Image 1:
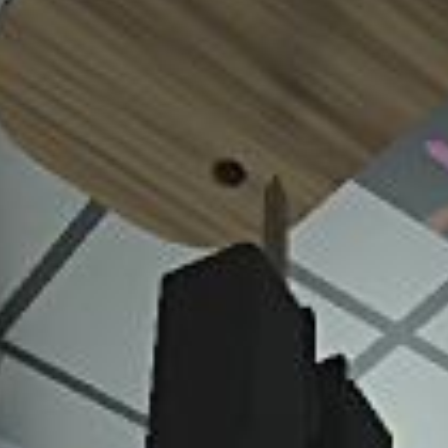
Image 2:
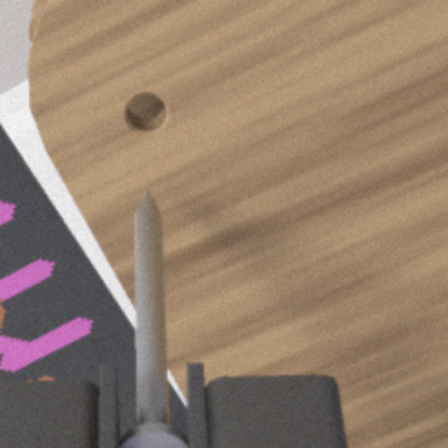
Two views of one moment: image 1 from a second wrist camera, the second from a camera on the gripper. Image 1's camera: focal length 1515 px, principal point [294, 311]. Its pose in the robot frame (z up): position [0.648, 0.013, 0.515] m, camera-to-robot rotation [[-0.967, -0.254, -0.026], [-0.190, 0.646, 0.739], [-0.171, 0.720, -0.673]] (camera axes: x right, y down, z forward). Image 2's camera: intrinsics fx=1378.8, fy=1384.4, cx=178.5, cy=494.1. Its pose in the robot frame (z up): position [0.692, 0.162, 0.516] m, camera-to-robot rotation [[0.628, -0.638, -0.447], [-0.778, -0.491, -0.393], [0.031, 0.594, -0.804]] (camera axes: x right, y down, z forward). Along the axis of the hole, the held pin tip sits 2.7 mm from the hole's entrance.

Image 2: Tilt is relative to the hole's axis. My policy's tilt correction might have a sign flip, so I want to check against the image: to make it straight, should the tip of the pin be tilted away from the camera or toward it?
The tip should be tilted away from the camera.

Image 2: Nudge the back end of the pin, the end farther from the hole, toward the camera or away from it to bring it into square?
Toward the camera

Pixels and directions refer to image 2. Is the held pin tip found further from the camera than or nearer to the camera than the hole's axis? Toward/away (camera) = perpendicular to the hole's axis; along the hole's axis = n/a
Further
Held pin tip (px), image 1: [275, 175]
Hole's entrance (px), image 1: [228, 173]
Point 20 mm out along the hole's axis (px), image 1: [189, 300]
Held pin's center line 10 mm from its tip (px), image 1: [275, 232]
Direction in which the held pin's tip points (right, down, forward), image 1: [-0.01, -0.67, 0.75]
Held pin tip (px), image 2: [147, 192]
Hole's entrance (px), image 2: [147, 114]
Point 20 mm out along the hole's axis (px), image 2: [150, 204]
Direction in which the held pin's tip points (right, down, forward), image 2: [-0.03, -0.74, 0.67]
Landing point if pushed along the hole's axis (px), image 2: [147, 180]
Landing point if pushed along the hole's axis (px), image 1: [279, 159]
